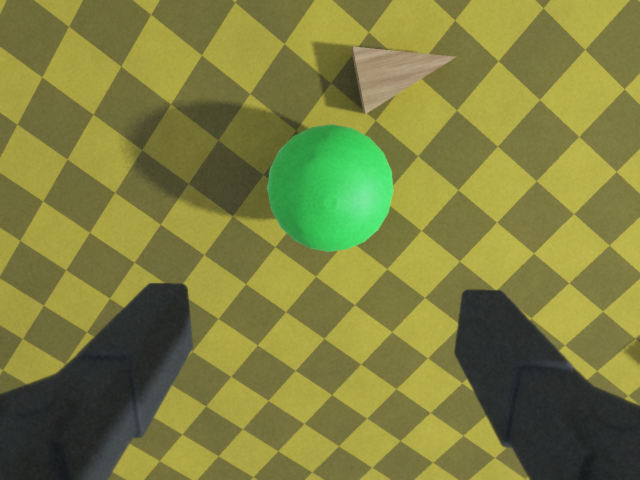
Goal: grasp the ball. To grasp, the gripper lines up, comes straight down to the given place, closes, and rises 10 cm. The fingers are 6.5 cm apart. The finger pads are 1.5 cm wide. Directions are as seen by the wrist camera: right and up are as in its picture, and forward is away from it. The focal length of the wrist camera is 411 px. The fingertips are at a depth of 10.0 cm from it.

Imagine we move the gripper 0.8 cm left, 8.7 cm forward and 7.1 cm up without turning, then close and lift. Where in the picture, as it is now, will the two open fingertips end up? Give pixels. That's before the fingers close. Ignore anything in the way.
(233, 127) and (375, 129)

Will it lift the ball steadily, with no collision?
No

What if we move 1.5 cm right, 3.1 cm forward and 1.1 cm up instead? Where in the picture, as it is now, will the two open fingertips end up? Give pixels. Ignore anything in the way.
(267, 264) and (471, 268)

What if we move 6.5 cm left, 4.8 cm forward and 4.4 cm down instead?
(53, 412) and (232, 416)

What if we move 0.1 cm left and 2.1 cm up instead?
(185, 231) and (452, 236)

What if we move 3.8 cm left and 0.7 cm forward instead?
(54, 312) and (301, 317)

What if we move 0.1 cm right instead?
(194, 317) and (460, 323)

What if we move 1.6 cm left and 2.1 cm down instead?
(124, 402) and (390, 408)

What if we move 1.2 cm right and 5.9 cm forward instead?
(268, 288) and (436, 292)
